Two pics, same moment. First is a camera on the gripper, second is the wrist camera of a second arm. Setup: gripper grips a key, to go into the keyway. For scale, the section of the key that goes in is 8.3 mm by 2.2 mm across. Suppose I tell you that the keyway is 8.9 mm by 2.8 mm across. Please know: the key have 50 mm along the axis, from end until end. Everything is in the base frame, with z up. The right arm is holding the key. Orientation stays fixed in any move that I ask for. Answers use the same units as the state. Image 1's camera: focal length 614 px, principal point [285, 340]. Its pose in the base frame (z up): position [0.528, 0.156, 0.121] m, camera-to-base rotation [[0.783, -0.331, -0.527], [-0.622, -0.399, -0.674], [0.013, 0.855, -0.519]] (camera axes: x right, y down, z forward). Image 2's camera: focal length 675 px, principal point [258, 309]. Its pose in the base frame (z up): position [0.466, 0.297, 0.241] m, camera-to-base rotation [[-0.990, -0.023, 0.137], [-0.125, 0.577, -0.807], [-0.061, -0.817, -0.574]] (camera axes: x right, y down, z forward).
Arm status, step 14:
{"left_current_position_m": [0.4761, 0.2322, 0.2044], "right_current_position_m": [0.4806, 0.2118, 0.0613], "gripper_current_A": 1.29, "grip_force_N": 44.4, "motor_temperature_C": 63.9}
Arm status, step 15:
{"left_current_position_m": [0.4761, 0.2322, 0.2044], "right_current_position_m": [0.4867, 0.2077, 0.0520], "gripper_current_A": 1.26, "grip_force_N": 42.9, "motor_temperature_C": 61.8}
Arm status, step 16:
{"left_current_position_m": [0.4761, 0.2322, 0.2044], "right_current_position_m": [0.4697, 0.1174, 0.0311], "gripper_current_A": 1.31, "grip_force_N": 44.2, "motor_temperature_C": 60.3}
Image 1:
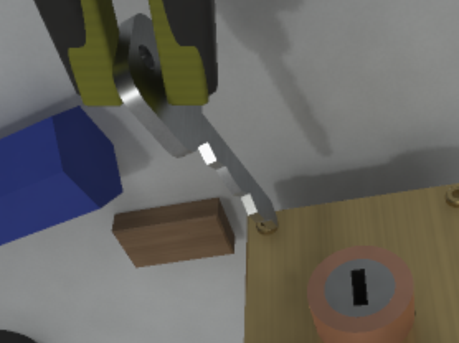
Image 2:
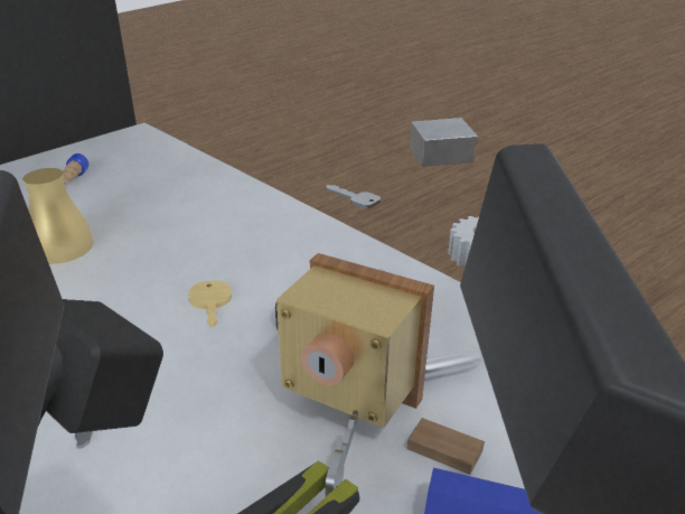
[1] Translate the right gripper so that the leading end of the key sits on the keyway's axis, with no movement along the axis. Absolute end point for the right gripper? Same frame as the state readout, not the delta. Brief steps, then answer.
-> Now at [0.4697, 0.1174, 0.0311]
Move by [0.0156, -0.0079, 0.0196]
x: 0.4697 + 0.0156 = 0.4853
y: 0.1174 - 0.0079 = 0.1095
z: 0.0311 + 0.0196 = 0.0507
Answer: [0.4853, 0.1095, 0.0507]

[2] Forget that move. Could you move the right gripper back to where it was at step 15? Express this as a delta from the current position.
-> [0.0170, 0.0903, 0.0209]
